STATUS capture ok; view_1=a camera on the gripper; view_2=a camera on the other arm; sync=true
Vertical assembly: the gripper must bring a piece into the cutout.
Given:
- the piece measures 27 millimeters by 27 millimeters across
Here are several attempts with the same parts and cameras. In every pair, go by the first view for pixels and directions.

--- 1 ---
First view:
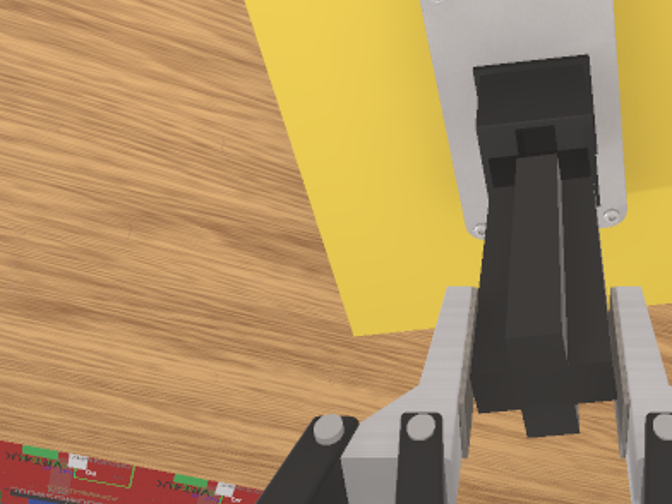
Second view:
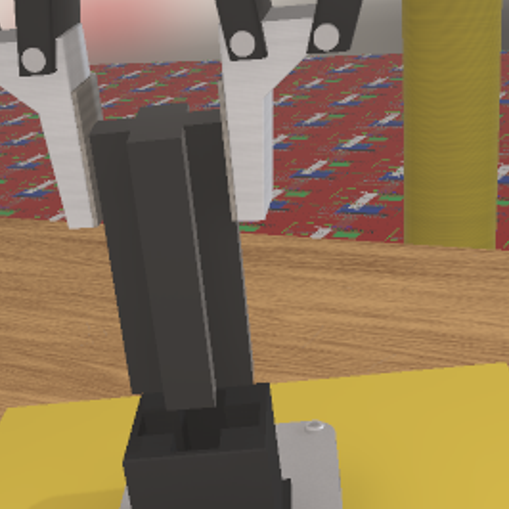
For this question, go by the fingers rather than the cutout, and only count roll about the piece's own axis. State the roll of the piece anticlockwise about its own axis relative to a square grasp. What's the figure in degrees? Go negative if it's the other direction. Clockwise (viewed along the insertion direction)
8

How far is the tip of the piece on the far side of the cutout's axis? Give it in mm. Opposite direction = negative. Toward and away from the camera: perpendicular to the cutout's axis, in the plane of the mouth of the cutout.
3.3

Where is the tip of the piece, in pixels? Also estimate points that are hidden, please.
[544, 198]

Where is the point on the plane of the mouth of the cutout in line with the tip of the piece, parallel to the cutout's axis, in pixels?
[542, 178]

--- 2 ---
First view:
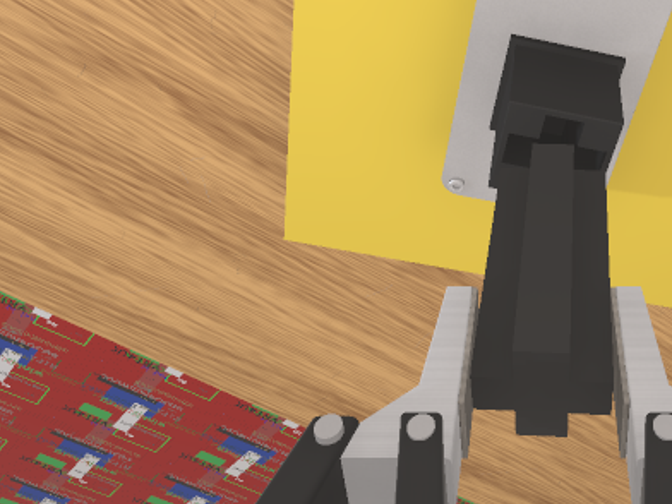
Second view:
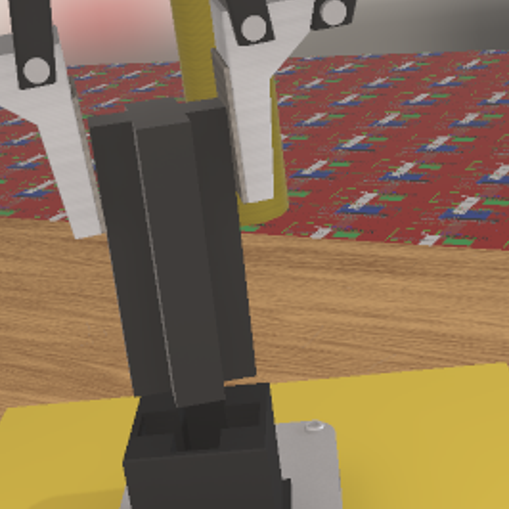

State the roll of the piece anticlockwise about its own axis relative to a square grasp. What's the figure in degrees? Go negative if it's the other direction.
0

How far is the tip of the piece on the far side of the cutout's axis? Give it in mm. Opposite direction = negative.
0.0

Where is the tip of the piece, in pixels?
[552, 184]

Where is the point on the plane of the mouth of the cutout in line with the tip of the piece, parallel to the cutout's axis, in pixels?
[553, 157]

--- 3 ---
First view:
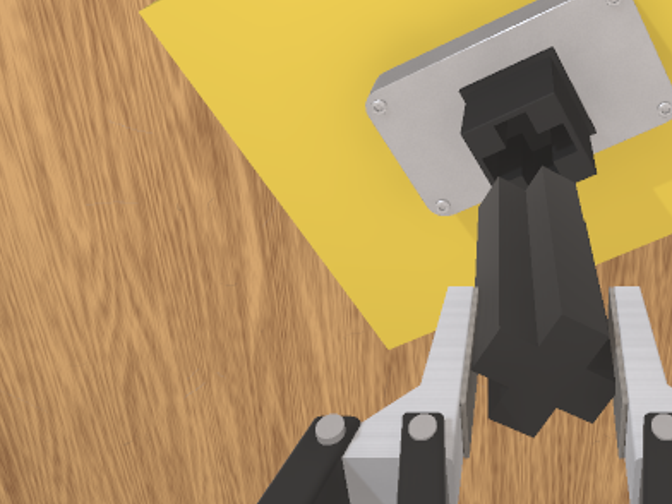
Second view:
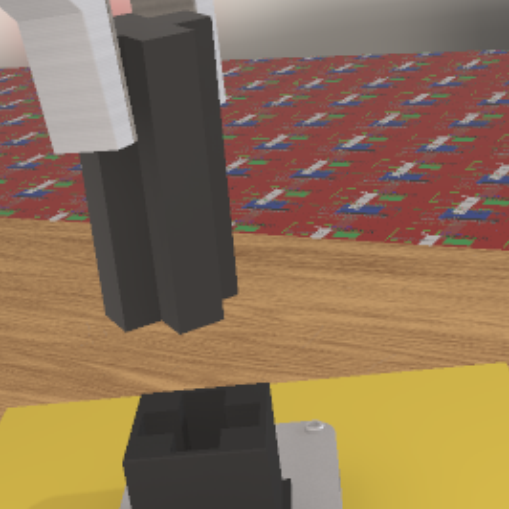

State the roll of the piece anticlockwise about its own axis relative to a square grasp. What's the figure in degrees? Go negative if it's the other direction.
-31

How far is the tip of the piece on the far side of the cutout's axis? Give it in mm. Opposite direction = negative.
1.9

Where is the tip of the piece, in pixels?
[532, 214]

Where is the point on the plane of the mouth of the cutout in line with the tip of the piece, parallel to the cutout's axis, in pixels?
[530, 160]
